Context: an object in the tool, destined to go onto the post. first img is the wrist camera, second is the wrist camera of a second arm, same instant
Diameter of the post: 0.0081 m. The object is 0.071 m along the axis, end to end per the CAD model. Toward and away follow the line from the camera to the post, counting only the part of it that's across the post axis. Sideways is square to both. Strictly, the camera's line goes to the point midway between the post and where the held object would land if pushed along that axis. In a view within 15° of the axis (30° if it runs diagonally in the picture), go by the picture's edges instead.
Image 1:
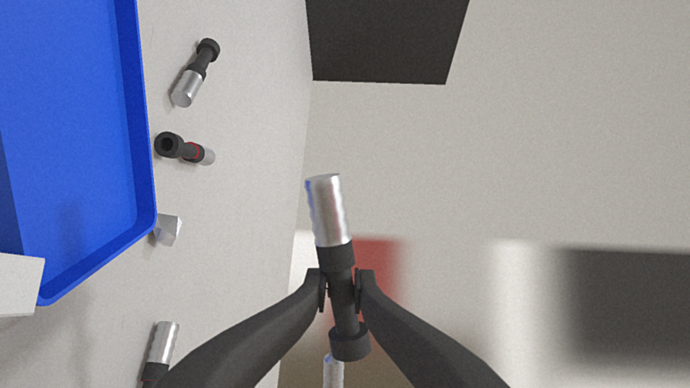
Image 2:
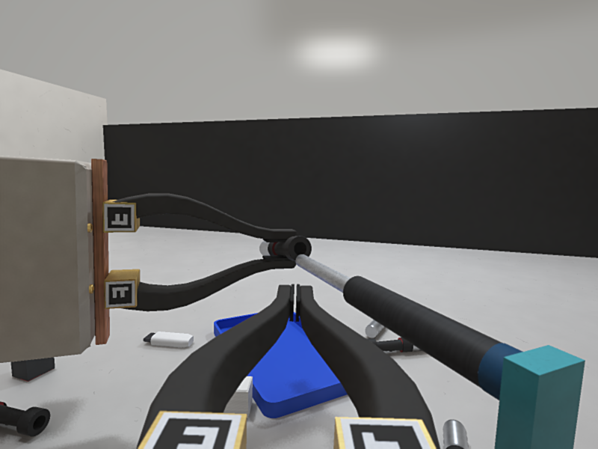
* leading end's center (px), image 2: (300, 248)
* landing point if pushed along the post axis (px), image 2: (301, 249)
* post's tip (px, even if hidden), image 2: (300, 259)

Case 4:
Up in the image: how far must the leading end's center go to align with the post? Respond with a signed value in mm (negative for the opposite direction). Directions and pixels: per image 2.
-6

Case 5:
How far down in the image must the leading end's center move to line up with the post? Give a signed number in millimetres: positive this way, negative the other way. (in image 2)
+6
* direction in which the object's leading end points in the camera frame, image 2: [0.38, -0.06, -0.92]
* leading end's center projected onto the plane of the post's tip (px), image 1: (351, 354)

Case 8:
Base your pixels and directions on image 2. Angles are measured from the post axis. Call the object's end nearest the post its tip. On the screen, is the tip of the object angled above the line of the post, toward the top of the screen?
Yes

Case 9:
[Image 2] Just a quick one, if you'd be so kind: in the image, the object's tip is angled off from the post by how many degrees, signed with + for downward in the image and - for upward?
-9°
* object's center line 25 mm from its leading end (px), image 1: (341, 292)
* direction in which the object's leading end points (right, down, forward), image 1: [0.16, 0.97, 0.18]
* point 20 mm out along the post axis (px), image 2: (288, 253)
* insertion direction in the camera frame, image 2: [0.40, 0.13, -0.91]
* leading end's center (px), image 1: (351, 350)
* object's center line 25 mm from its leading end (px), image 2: (286, 248)
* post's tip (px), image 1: (334, 354)

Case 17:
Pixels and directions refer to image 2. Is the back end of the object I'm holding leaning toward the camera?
No.
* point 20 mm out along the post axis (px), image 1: (335, 308)
